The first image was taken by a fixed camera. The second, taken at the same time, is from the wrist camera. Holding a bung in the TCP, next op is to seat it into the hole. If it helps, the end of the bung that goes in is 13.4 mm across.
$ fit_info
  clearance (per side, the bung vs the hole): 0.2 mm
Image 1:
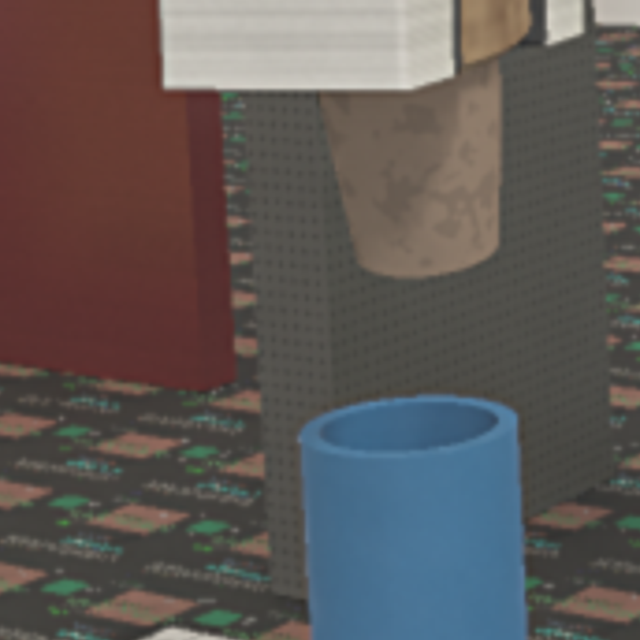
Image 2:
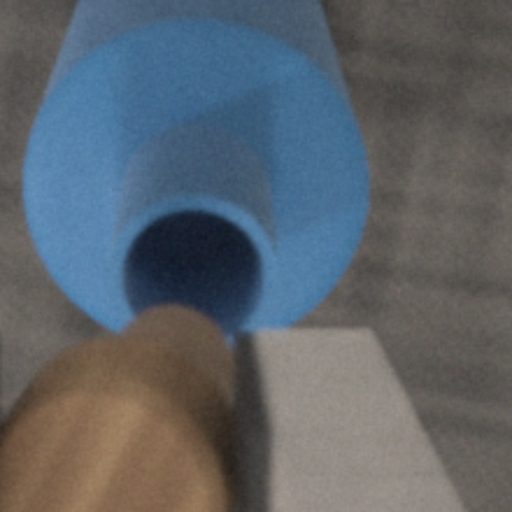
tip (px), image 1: (427, 247)
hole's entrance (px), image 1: (409, 425)
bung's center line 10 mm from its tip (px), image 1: (414, 124)
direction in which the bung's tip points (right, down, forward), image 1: [0.06, 0.95, 0.30]
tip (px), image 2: (174, 362)
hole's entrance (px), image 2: (193, 277)
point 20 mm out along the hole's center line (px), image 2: (191, 358)
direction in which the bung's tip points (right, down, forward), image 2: [0.25, -0.20, 0.95]
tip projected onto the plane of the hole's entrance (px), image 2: (177, 304)
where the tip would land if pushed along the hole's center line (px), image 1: (437, 432)
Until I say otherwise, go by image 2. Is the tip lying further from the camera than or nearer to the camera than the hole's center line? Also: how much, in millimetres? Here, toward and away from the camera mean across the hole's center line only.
further, 3 mm
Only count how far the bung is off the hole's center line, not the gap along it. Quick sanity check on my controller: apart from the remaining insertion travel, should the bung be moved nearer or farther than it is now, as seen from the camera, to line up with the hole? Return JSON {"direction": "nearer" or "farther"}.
{"direction": "nearer"}
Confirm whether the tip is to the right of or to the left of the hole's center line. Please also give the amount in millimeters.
left, 1 mm
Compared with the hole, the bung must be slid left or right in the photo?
Right
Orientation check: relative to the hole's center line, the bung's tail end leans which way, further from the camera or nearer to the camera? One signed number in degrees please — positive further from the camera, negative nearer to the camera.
1
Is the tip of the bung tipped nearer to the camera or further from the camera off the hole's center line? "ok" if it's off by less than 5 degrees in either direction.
ok
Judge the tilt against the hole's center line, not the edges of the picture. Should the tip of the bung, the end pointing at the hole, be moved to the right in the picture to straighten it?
No
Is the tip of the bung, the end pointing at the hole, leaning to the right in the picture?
Yes
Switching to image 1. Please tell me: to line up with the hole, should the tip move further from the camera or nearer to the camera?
further
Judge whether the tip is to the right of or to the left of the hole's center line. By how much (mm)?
right, 2 mm
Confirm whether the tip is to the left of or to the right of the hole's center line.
right
